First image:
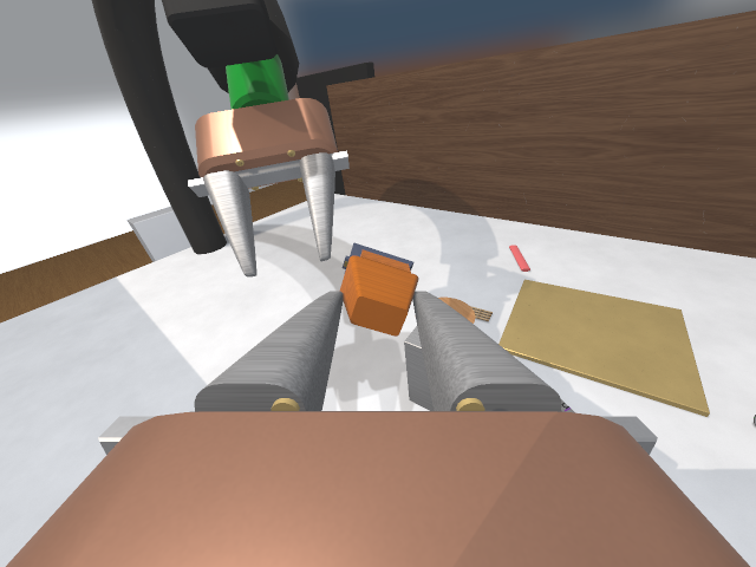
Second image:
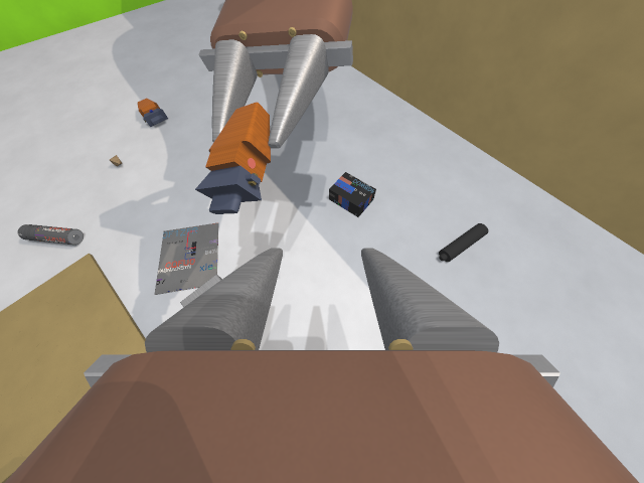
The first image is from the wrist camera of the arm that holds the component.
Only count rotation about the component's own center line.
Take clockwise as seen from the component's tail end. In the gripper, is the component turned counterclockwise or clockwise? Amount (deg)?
clockwise, 18 deg
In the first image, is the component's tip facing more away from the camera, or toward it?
away
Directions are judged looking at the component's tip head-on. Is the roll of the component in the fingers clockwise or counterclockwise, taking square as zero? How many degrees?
counterclockwise, 18 deg
